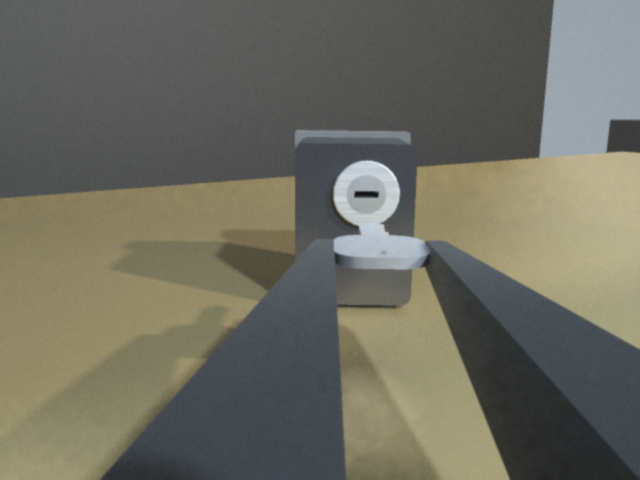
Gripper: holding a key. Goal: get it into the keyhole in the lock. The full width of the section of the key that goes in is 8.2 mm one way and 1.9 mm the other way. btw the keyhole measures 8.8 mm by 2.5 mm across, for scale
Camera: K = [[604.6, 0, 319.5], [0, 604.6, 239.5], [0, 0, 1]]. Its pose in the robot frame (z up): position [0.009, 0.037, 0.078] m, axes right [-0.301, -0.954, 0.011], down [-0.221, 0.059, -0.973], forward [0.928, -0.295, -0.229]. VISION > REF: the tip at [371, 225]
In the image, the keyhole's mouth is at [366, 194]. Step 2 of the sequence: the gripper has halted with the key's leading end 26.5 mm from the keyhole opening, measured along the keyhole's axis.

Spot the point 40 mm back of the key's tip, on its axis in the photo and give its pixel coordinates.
[382, 258]
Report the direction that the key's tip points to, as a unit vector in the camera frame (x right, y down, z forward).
[0.01, -0.23, 0.97]
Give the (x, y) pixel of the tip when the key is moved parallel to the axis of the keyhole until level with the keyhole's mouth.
[366, 210]
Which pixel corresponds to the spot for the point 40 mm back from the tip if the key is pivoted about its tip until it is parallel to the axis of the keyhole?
[382, 258]
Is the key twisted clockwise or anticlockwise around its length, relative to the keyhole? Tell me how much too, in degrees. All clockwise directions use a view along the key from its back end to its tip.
0°
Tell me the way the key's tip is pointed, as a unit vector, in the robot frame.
[0.95, -0.31, 0.00]
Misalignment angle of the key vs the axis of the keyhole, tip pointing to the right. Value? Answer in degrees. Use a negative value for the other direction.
0
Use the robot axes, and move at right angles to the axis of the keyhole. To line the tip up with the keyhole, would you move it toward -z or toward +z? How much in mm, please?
+z, 5.9 mm
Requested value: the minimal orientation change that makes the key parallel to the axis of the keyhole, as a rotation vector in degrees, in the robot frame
[0, 0, 0]
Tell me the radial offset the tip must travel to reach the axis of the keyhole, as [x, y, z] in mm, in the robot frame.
[0.0, 0.1, 5.9]
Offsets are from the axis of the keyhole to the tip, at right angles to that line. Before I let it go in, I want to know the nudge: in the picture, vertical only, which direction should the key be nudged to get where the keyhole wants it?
Up
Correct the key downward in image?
No
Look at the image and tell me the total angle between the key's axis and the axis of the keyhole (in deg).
0°
